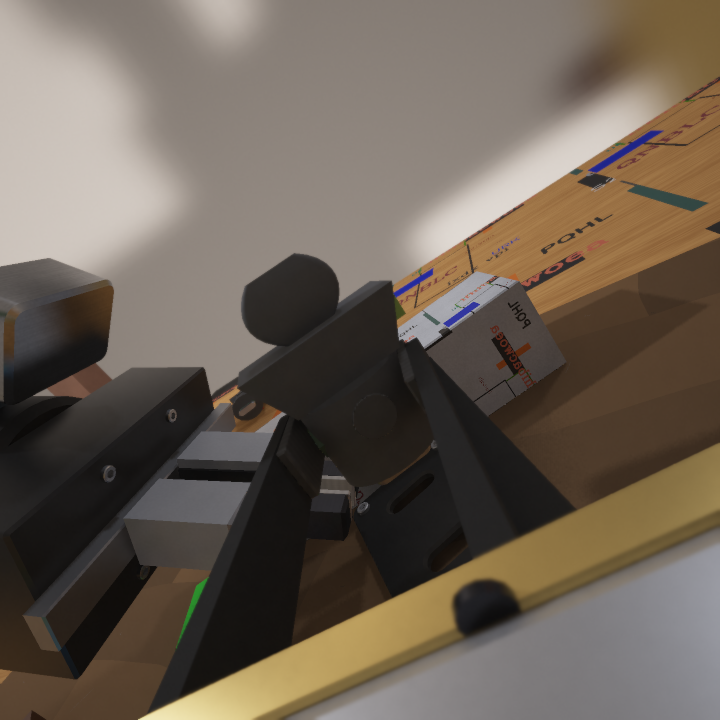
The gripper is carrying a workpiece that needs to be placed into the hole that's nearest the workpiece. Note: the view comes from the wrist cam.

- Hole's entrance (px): (453, 542)
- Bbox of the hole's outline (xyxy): [426, 516, 481, 569]
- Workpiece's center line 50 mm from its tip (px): (295, 306)
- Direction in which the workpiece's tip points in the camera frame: [0.54, 0.80, 0.28]
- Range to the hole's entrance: 13.6 cm
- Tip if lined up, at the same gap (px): (394, 469)
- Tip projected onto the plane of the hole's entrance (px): (462, 537)
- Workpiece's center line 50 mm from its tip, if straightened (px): (284, 314)
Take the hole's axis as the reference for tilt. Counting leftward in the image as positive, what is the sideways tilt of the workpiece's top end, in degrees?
-3°
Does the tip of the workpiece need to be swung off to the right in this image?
Yes.
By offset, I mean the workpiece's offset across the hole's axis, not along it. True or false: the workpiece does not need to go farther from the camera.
False
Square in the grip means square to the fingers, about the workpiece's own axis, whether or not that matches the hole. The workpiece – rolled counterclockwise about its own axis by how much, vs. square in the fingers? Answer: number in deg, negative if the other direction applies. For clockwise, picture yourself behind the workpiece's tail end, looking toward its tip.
17
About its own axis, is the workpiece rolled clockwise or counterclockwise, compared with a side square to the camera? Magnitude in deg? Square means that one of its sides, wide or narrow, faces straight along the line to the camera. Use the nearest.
Counterclockwise, 3°
